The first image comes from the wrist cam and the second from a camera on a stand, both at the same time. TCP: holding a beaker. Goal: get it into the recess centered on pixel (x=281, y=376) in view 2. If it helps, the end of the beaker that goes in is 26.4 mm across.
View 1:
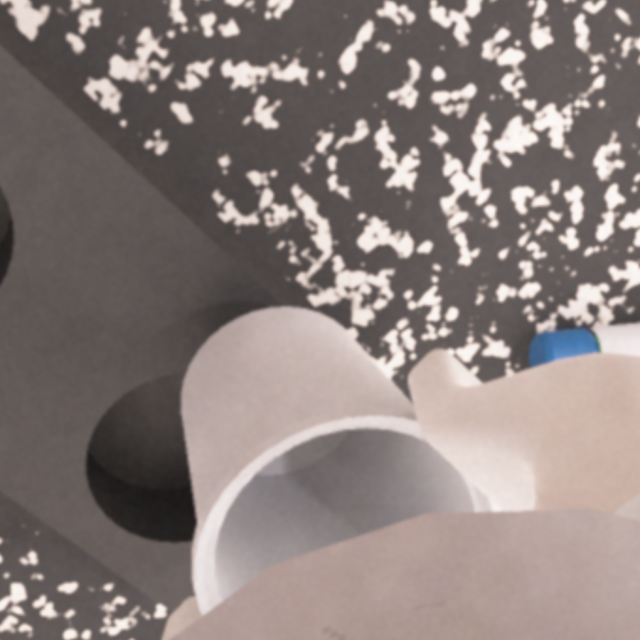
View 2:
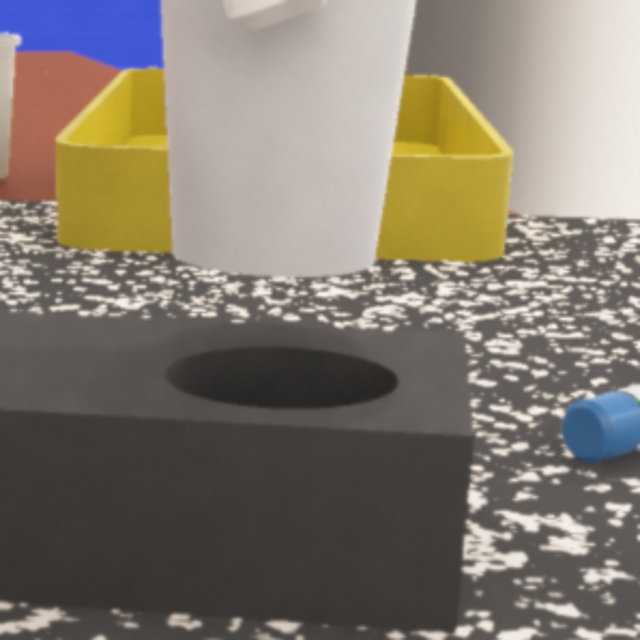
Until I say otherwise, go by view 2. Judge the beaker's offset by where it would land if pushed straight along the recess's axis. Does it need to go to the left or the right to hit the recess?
right
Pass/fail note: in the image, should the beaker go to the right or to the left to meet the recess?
To the right
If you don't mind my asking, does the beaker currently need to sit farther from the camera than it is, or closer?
closer
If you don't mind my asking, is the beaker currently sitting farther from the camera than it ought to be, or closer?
farther
